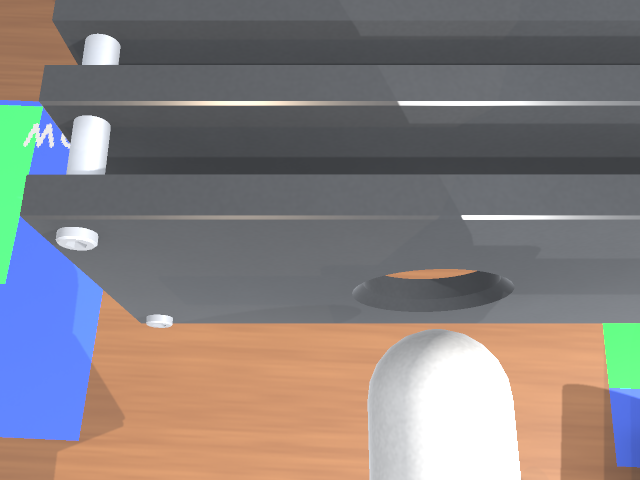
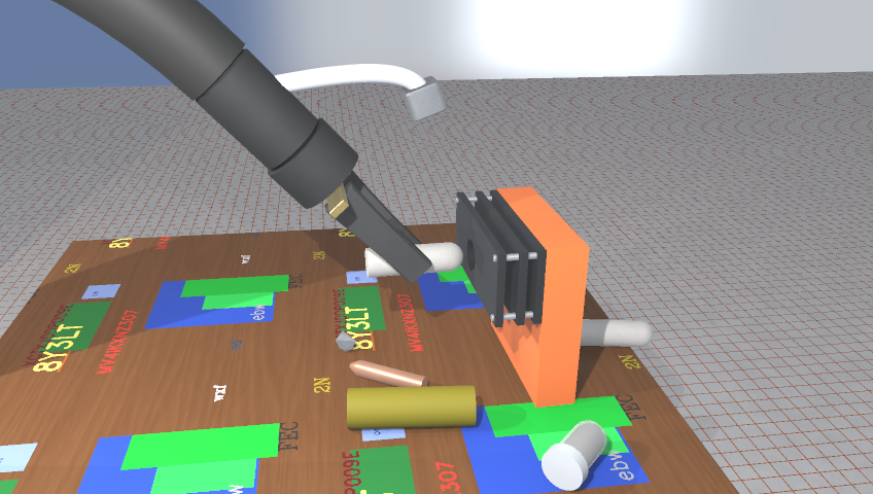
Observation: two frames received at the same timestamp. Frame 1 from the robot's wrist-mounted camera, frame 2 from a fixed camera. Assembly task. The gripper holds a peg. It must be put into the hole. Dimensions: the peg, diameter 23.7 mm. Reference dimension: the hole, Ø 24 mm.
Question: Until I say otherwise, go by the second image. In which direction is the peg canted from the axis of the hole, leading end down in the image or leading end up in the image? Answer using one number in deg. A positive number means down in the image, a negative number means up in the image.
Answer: 0.0
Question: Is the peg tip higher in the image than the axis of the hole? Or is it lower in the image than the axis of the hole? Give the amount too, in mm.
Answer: 0.0 mm
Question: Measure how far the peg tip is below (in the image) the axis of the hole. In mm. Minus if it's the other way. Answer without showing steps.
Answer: 0.0
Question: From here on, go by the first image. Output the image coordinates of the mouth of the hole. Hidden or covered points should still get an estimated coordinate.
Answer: [431, 292]
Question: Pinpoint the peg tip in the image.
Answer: [434, 332]
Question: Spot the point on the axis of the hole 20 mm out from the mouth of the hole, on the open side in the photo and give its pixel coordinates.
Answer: [438, 410]
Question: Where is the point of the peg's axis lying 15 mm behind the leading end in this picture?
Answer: [440, 422]
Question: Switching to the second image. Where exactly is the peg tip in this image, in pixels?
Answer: [462, 255]
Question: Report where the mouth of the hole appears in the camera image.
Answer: [470, 255]
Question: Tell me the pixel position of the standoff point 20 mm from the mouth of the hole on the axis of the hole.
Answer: [447, 256]
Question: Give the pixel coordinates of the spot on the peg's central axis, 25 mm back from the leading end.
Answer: [432, 257]
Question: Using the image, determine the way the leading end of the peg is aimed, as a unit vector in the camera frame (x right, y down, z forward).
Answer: [0.98, -0.07, 0.18]
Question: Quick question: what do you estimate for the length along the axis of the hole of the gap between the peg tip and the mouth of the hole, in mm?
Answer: 7.0 mm
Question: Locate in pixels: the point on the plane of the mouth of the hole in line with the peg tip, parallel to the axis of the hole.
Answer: [470, 255]
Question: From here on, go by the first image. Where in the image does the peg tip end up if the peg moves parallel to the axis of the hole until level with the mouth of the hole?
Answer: [432, 292]
